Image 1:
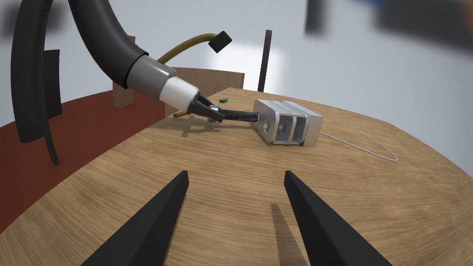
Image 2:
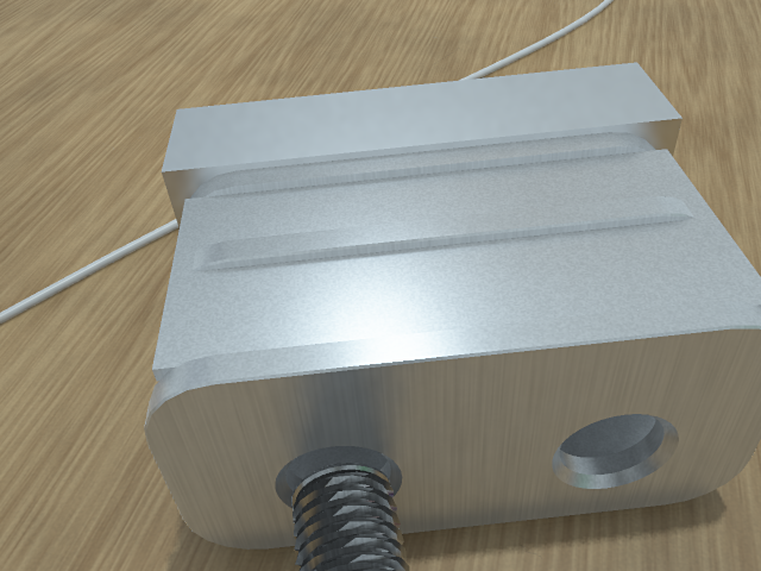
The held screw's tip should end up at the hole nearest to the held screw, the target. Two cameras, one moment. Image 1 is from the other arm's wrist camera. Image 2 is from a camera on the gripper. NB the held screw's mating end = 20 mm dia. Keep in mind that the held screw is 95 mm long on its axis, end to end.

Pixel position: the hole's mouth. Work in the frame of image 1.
(256, 117)
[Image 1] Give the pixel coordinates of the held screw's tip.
(256, 117)
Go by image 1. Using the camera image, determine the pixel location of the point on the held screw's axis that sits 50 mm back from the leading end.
(232, 115)
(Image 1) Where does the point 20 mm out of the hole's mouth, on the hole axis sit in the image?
(247, 116)
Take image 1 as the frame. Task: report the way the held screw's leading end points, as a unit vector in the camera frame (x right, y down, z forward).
[0.95, 0.06, 0.31]
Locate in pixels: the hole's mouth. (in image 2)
(339, 483)
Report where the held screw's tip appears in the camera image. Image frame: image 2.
(341, 492)
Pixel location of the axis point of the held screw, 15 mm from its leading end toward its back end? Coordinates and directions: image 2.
(351, 563)
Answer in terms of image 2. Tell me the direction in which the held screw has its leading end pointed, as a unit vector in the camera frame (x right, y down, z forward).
[-0.15, -0.62, 0.77]
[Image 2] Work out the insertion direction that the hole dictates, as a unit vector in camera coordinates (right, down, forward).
[-0.08, -0.67, 0.74]
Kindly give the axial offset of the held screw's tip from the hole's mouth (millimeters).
1.0 mm
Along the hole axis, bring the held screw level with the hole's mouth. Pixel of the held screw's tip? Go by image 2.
(341, 487)
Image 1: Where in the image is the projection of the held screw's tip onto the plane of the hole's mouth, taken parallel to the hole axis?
(256, 117)
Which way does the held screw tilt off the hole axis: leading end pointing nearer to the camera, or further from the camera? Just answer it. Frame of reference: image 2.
further
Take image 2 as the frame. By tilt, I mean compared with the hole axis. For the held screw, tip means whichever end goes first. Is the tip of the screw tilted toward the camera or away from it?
away
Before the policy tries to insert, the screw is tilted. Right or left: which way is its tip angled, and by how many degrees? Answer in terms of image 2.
Left, 4 degrees
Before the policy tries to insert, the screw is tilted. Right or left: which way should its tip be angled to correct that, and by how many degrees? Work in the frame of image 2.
Right, 4 degrees
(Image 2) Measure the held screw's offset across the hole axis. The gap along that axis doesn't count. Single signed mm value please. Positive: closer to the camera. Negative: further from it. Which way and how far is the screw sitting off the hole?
-1.4
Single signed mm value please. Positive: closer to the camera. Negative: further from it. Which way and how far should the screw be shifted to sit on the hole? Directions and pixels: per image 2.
1.4
